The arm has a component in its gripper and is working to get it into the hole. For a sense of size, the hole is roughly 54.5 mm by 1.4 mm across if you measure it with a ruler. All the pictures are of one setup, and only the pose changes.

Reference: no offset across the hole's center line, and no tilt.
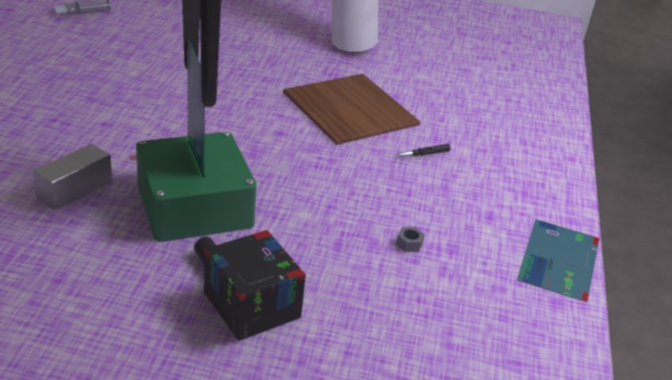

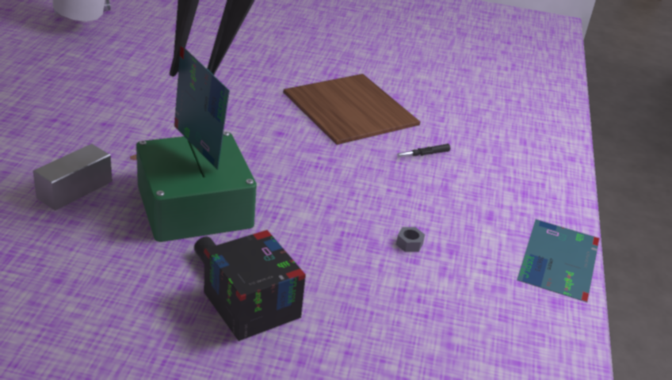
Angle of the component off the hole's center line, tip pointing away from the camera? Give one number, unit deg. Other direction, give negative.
+16
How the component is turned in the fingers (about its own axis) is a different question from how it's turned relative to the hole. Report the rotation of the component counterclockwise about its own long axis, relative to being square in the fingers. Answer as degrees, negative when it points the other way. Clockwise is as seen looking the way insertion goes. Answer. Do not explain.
-20
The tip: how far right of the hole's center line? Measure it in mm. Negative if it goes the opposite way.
0
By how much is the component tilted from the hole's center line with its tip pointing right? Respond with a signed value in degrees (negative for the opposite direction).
-4
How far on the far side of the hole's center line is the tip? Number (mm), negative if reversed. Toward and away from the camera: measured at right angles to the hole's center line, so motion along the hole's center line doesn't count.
0
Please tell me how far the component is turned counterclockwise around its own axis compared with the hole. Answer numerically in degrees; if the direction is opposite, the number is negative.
+26

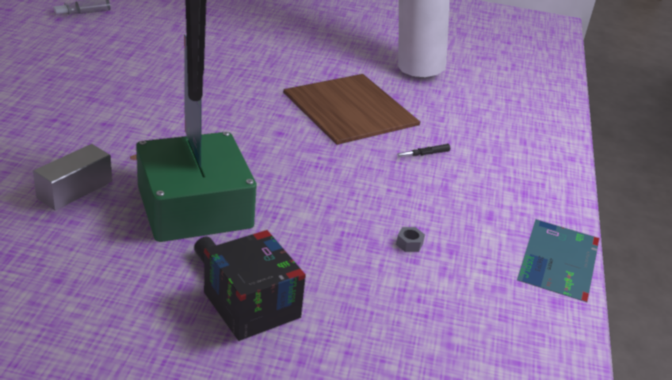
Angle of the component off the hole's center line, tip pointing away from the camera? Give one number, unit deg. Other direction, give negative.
0
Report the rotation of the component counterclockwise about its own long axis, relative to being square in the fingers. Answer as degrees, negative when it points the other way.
+15
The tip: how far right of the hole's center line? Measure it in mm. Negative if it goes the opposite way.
-2
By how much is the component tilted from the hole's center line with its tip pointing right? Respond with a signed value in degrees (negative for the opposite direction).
0
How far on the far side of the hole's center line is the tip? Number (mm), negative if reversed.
+9
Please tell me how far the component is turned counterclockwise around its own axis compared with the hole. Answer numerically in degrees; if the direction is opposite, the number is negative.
0

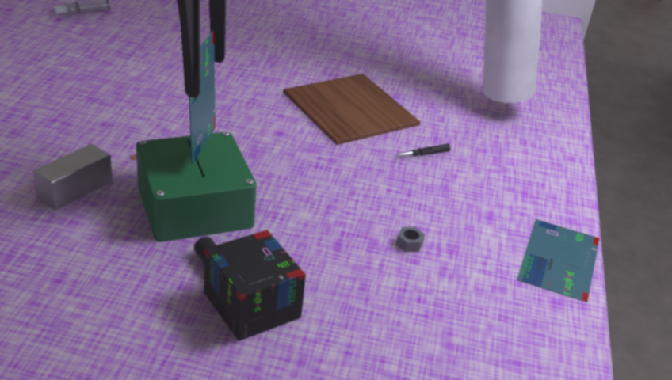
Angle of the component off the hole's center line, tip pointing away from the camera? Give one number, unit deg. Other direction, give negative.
0
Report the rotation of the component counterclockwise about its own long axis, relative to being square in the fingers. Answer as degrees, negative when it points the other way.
0
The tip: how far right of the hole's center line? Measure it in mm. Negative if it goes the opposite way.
+6
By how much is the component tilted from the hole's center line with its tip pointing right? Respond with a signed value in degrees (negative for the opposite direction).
+2
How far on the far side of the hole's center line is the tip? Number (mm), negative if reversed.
+2
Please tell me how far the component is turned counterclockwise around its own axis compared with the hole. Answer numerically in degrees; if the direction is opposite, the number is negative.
-33

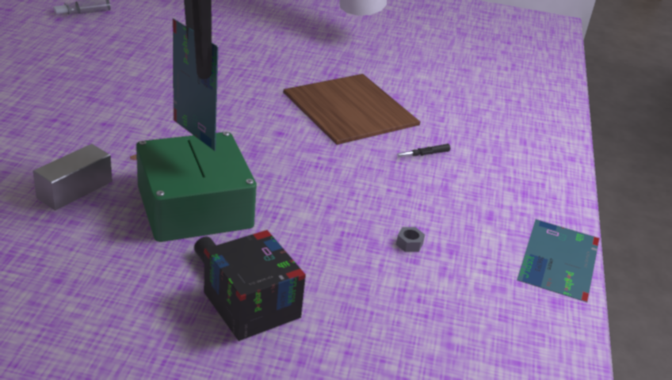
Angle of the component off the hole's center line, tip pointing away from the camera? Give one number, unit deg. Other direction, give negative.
-1
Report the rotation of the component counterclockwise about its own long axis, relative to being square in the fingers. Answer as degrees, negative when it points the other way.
+22
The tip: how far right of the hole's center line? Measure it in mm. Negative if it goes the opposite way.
-1
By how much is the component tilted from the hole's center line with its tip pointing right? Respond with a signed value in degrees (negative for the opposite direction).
0
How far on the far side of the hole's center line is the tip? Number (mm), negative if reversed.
-3
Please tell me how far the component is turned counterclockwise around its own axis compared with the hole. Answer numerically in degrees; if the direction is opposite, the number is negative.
+22

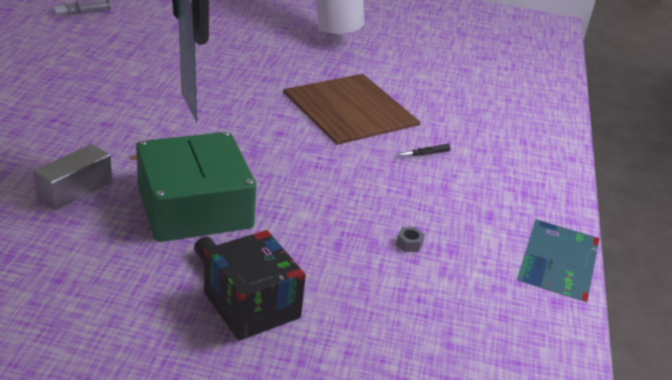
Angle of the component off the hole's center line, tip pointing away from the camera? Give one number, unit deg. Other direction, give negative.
-6
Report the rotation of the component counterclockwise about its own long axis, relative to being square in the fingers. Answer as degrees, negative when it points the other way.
-3
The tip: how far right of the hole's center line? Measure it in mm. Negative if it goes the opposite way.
-5
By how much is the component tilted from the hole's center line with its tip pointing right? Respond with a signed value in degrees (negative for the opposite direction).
+2
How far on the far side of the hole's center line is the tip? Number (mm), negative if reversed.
+1
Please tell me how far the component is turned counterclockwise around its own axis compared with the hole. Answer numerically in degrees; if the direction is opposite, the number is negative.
-1

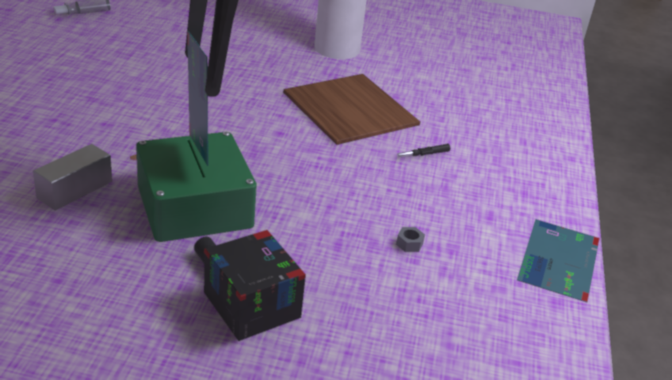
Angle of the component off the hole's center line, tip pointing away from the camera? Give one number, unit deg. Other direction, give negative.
-6
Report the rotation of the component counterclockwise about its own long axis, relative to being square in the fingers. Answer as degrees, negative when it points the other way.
0
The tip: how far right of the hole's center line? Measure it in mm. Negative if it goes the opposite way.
+2
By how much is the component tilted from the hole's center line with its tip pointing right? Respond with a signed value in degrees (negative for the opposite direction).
+1
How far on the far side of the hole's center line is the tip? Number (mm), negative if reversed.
-9
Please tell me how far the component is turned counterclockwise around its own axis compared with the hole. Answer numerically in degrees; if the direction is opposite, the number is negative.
+1
